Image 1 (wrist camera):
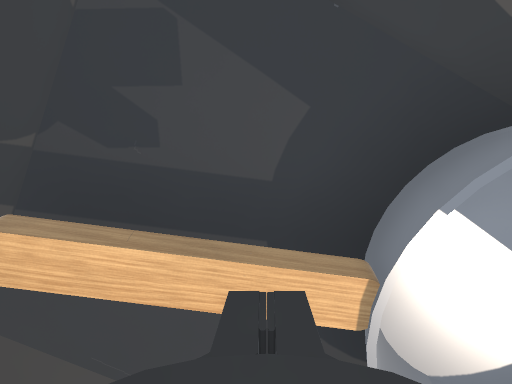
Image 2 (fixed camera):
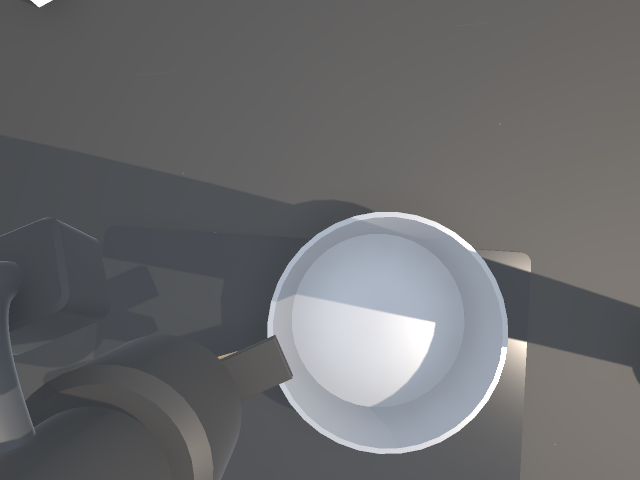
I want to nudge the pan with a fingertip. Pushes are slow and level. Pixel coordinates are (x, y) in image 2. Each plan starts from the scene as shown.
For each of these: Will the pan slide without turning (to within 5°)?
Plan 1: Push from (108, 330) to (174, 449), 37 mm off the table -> No
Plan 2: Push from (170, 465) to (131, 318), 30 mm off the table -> No
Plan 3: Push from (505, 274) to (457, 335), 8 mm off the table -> No
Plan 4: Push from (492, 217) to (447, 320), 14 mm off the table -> No
